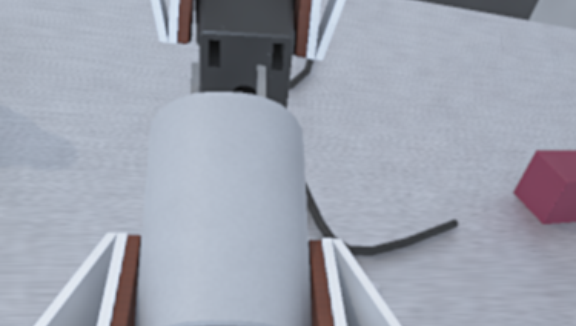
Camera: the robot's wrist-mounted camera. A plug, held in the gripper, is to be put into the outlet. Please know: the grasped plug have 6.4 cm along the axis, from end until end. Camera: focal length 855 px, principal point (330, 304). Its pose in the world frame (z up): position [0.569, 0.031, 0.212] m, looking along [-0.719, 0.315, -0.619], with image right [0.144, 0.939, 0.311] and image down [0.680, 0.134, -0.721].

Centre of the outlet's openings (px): (245, 74)
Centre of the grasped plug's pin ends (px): (228, 93)
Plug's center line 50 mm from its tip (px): (224, 306)
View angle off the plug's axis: 45.4°
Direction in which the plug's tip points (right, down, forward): [-0.05, -0.86, 0.51]
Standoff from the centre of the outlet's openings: 4.8 mm
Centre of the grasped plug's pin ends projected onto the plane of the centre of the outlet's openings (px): (228, 76)
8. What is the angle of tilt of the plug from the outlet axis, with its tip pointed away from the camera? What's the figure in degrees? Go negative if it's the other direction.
0.0
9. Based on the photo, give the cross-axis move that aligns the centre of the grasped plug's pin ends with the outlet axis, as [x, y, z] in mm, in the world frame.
[0.4, 3.2, 1.5]
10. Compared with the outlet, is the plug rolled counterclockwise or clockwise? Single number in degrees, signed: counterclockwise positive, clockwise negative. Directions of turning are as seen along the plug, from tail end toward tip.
0.0
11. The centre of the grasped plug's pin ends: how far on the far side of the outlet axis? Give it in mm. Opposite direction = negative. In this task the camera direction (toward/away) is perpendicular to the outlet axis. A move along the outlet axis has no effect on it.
0.7
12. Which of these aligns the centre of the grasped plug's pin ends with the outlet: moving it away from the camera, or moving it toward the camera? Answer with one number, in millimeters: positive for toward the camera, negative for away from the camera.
0.7
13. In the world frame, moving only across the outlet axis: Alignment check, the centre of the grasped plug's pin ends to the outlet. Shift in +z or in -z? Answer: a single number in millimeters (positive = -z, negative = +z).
-1.5
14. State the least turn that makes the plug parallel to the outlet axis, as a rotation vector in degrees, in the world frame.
[0, 0, 0]
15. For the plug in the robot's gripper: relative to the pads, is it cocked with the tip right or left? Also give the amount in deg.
Left, 0.1°
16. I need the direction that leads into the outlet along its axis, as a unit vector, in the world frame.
[-0.96, 0.00, 0.29]
